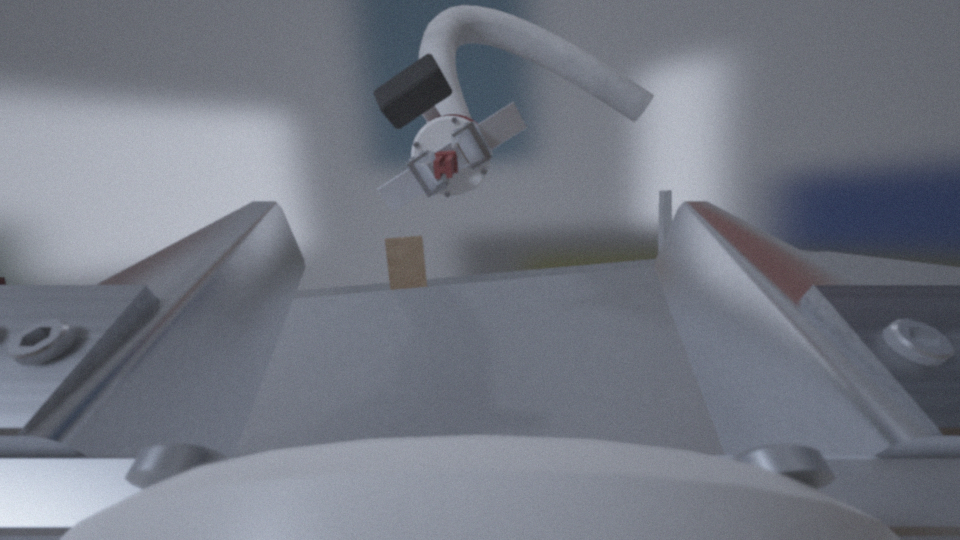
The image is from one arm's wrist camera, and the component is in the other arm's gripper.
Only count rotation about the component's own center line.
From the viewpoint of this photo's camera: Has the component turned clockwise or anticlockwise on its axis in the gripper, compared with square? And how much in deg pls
clockwise, 27°
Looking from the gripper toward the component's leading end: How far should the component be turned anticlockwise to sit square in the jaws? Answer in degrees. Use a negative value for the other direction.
-27
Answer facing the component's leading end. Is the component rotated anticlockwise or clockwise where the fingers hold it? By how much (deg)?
clockwise, 27°
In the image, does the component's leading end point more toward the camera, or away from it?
toward
